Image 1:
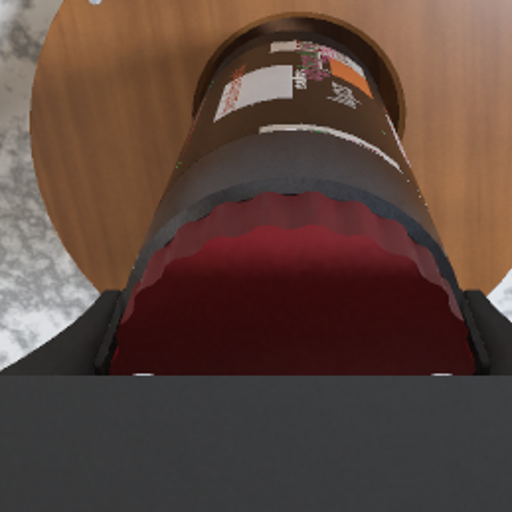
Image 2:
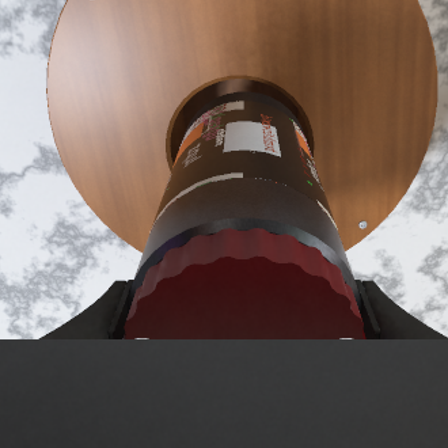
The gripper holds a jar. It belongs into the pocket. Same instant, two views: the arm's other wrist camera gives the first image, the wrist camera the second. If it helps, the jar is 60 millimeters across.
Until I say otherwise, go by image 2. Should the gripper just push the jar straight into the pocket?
Yes. It's lined up and straight, so push it straight in.
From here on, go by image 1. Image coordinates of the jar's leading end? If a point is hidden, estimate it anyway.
(292, 118)
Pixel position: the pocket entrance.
(299, 120)
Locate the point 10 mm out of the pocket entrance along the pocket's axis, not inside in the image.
(299, 129)
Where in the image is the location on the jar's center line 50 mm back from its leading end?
(292, 173)
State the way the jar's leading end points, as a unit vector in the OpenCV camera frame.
[0.00, -0.40, 0.92]
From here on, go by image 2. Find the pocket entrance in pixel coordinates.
(239, 151)
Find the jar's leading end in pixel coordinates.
(244, 152)
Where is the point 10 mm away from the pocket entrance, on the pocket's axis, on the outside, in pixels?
(239, 158)
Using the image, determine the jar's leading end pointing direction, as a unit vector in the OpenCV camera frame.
[0.00, -0.46, 0.89]
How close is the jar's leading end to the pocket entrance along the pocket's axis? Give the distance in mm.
0.2 mm
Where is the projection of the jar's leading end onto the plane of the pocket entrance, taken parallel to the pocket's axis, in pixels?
(244, 152)
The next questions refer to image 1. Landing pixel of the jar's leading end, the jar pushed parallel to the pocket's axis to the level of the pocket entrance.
(292, 118)
